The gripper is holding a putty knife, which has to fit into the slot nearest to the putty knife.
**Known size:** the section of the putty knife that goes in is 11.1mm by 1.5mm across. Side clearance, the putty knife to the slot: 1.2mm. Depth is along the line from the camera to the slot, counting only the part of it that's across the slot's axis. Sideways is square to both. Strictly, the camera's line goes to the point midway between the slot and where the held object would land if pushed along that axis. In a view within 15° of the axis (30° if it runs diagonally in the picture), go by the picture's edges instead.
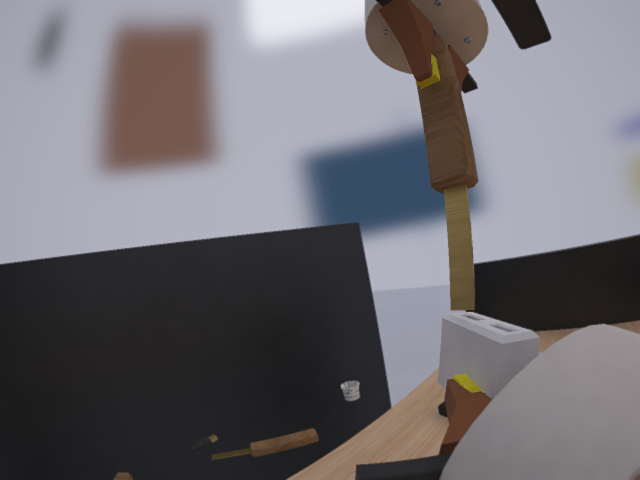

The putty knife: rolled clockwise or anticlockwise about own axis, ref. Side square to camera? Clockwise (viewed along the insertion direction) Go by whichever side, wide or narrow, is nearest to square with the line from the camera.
clockwise
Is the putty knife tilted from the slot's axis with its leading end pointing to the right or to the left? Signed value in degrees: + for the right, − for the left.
2.8
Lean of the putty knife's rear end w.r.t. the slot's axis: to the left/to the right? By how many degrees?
2.8° left
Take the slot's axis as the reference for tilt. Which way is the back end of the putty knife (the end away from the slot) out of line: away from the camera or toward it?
Away from the camera
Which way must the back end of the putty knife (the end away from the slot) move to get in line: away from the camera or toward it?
Toward it
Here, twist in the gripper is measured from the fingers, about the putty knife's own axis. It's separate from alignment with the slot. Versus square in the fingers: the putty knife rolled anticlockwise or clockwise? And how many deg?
0.1° clockwise
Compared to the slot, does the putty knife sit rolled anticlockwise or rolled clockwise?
anticlockwise
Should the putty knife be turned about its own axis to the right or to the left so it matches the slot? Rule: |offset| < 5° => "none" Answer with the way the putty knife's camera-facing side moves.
left
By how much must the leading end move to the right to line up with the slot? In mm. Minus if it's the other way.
4.7
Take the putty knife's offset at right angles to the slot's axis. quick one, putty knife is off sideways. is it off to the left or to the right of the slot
to the left
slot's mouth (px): [473, 317]
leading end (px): [462, 310]
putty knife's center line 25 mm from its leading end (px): [460, 251]
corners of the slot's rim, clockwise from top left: [462, 315], [469, 314], [484, 319], [476, 320]
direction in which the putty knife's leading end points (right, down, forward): [0.00, 0.98, -0.18]
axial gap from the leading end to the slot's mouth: 3.4 mm
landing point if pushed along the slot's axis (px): [462, 318]
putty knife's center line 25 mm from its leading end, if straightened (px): [463, 251]
